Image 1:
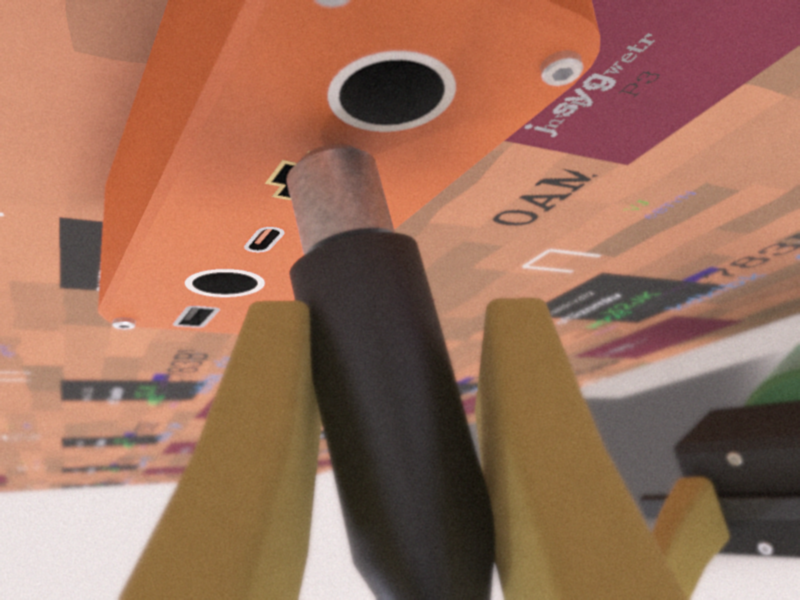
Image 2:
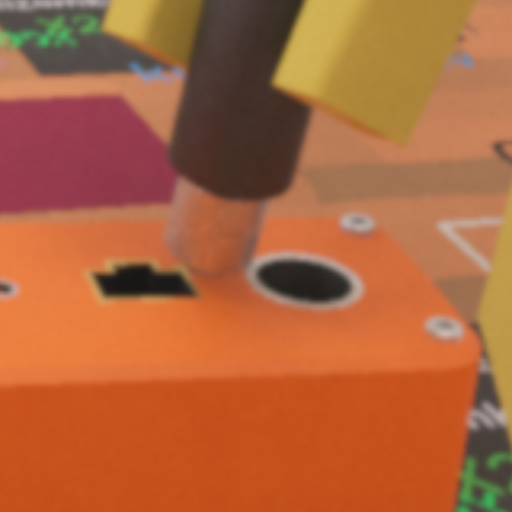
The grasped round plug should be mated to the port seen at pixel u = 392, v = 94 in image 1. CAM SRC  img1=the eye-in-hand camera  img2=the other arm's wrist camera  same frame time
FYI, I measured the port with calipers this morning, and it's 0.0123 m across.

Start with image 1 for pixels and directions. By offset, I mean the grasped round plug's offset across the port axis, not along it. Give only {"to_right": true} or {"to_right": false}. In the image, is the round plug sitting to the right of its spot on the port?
{"to_right": false}
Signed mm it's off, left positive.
8.2 mm
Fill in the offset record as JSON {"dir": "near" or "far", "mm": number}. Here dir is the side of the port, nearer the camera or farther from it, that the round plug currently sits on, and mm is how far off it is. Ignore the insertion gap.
{"dir": "far", "mm": 9.6}
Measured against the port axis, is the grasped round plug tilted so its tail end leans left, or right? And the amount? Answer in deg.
right, 9 deg
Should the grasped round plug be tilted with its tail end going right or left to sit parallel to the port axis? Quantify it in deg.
left, 9 deg
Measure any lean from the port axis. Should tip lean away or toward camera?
away
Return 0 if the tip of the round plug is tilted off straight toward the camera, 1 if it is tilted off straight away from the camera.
0
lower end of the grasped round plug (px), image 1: [329, 161]
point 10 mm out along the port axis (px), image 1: [400, 171]
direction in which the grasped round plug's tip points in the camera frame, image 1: [-0.25, -0.93, 0.29]
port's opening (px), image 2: [304, 280]
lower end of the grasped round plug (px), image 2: [206, 257]
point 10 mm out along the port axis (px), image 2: [314, 208]
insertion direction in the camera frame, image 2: [-0.07, 0.94, 0.33]
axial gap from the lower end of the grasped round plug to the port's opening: 2.4 mm
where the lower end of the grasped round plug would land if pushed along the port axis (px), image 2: [204, 274]
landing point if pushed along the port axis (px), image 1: [328, 145]
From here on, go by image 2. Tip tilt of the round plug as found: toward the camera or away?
As found, the tip is tilted 7° away from the camera.
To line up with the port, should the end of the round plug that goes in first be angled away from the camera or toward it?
toward
